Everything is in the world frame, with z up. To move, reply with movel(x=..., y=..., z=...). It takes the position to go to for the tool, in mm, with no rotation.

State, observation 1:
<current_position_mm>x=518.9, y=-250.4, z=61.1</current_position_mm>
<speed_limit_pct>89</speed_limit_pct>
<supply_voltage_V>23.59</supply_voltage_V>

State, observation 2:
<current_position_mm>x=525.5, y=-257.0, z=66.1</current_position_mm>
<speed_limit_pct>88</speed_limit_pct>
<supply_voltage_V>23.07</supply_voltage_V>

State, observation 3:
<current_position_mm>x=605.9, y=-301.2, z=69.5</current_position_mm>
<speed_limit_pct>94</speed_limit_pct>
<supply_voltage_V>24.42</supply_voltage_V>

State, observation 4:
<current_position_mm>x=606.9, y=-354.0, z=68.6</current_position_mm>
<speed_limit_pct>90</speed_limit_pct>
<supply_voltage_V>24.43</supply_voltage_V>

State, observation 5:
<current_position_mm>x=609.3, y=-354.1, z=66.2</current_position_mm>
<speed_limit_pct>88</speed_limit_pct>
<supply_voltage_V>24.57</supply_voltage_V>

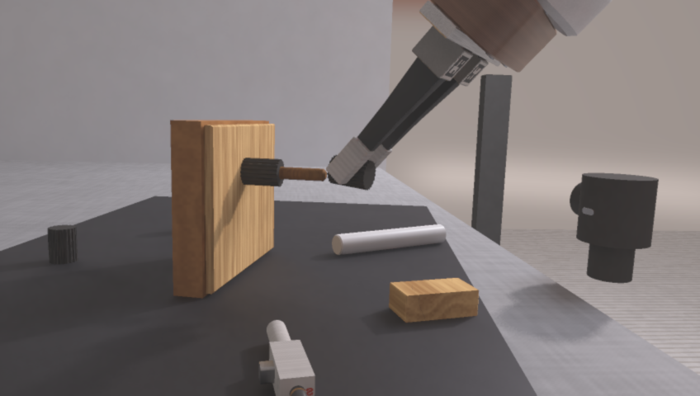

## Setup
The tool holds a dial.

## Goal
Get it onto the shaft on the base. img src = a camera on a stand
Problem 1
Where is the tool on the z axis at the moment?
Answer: 66.2 mm
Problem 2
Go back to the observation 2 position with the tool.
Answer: movel(x=525.5, y=-257.0, z=66.1)
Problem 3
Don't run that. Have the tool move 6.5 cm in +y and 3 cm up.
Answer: movel(x=609.3, y=-289.1, z=96.2)
